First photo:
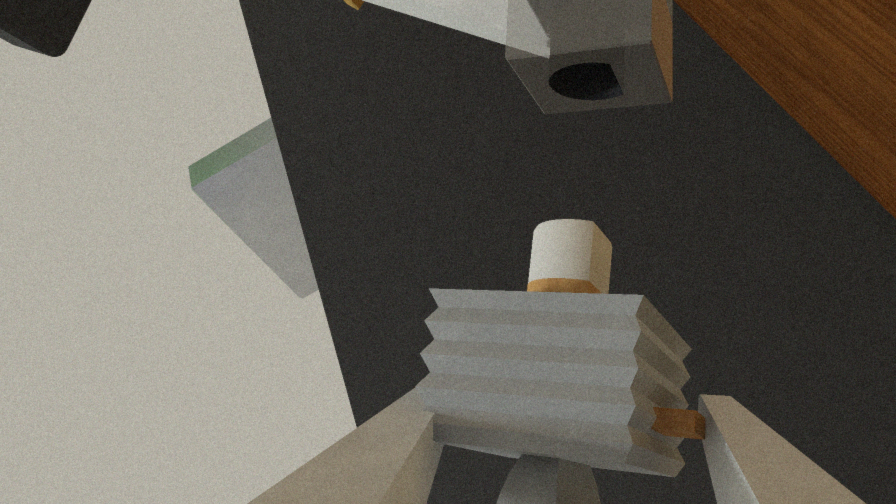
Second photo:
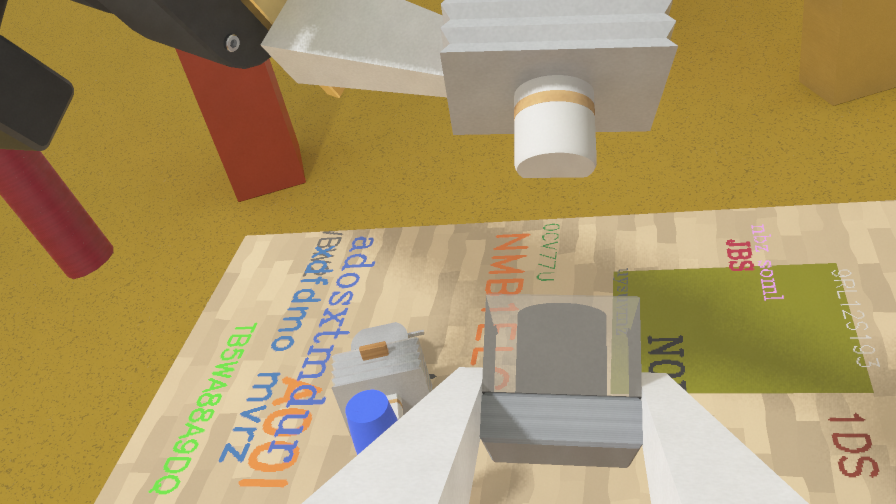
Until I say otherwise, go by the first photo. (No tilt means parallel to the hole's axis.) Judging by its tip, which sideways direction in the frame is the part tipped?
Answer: Right

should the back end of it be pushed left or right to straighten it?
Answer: right

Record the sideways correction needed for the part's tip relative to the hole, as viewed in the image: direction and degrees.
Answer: Left, 3°

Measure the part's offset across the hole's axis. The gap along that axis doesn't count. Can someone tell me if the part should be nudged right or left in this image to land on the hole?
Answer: It should be nudged right.

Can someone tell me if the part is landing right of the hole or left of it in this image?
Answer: It's landing left of it.

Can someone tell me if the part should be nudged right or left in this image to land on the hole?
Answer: It should be nudged right.

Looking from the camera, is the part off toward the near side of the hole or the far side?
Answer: Near side

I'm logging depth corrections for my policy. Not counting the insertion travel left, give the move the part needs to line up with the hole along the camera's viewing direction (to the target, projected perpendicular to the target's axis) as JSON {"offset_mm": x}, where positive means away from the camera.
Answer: {"offset_mm": 1.2}
